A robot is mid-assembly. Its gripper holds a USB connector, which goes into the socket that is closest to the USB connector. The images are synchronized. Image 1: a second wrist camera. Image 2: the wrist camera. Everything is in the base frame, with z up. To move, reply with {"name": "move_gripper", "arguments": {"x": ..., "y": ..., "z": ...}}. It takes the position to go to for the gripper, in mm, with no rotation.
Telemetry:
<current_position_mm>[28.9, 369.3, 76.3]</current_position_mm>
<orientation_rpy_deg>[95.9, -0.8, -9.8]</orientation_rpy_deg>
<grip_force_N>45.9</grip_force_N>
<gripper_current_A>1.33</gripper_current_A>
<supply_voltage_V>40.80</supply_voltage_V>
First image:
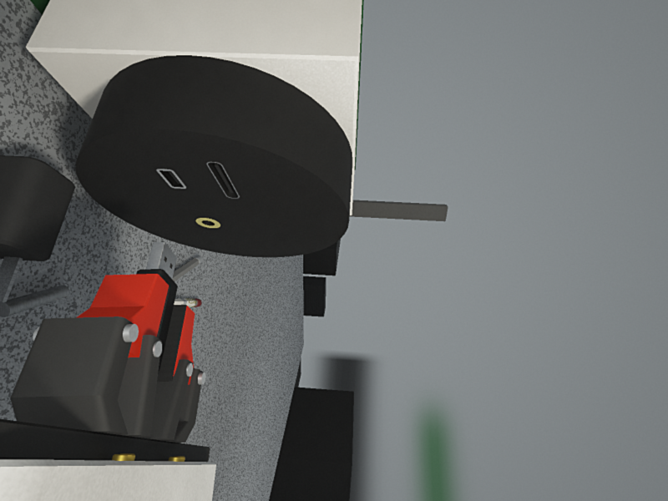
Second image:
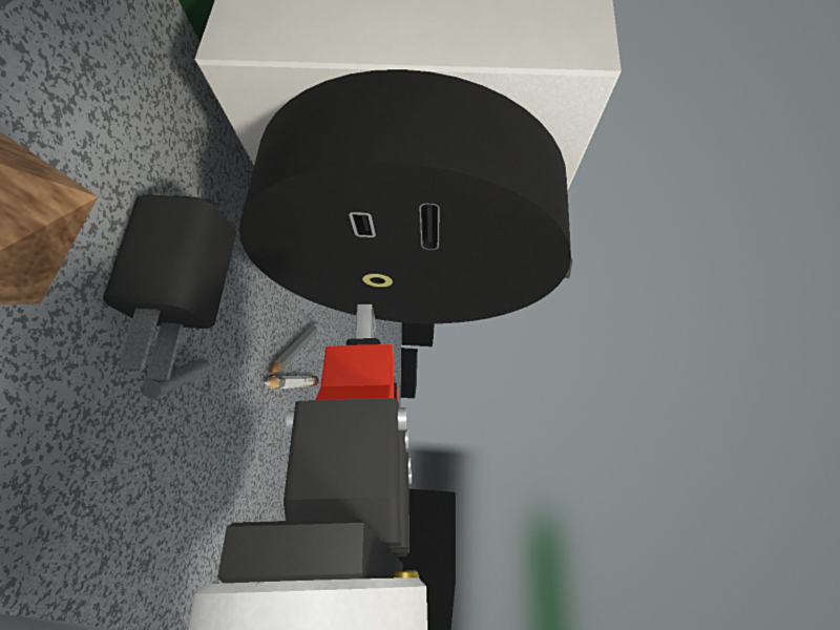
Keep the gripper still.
{"name": "move_gripper", "arguments": {"x": 28.9, "y": 369.3, "z": 76.3}}
